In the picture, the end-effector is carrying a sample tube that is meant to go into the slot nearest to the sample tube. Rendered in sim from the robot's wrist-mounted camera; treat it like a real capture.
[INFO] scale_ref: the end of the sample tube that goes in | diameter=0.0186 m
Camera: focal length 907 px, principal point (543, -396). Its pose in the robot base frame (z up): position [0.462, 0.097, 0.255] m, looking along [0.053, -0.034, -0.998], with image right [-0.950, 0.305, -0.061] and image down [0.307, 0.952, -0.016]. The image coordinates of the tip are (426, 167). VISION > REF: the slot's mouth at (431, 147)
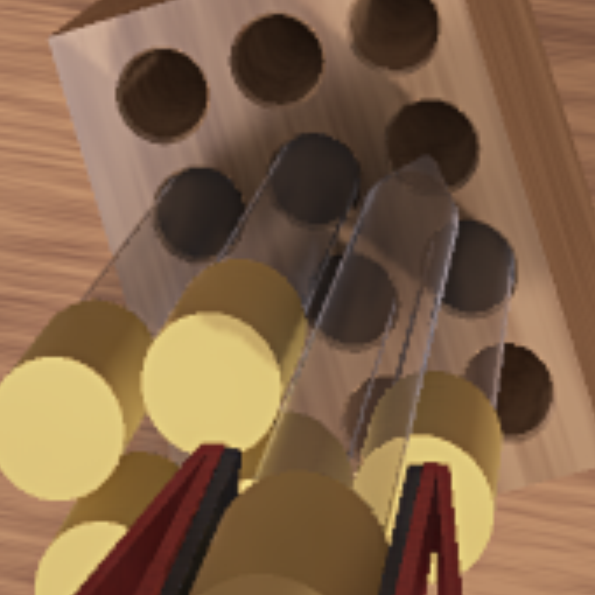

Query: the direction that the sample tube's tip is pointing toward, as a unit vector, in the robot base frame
[0.00, 0.00, -1.00]

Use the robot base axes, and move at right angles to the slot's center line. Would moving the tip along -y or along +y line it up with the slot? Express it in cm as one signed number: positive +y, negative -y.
-0.36

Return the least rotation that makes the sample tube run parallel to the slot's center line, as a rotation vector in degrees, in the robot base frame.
[0, 0, 0]

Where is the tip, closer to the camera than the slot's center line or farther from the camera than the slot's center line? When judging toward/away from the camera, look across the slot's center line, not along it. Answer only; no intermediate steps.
farther

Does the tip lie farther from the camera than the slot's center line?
yes

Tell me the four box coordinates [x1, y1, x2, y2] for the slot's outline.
[386, 101, 476, 192]

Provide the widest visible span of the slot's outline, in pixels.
92 px

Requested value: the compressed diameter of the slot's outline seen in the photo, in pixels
88 px

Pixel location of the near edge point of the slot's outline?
(445, 104)

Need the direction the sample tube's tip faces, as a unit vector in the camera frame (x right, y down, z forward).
[0.06, 0.02, 1.00]

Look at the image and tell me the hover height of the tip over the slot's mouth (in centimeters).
0.02 cm

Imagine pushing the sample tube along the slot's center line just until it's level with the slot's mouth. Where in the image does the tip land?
(426, 166)
